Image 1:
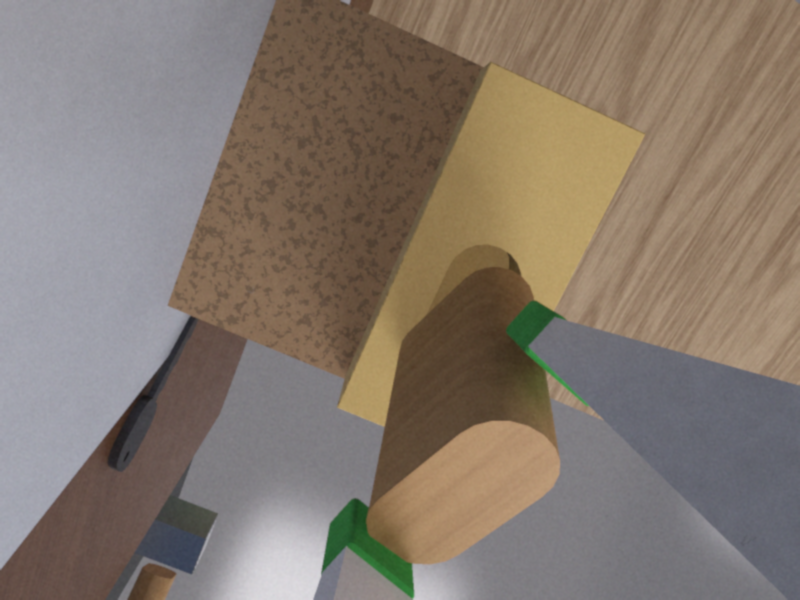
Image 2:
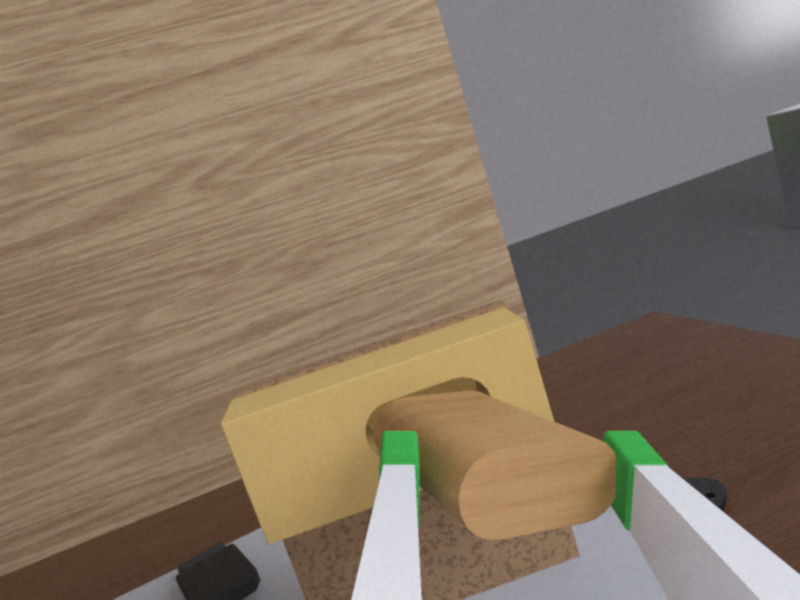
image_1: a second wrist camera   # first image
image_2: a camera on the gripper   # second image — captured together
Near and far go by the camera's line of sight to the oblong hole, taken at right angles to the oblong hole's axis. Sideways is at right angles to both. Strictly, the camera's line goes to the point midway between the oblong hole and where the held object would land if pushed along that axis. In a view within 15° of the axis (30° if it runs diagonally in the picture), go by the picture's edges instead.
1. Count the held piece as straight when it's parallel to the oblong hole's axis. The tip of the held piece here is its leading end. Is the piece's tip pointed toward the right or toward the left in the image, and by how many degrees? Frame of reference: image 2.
Toward the left, 14.7°

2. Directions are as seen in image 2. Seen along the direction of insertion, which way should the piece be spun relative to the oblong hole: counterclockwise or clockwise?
It should be spun counterclockwise.

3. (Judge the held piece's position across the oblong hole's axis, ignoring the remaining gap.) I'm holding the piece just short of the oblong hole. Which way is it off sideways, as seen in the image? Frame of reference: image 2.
Right.

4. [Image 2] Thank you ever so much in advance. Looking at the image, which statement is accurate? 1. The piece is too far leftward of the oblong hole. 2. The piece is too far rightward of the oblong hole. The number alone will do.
2
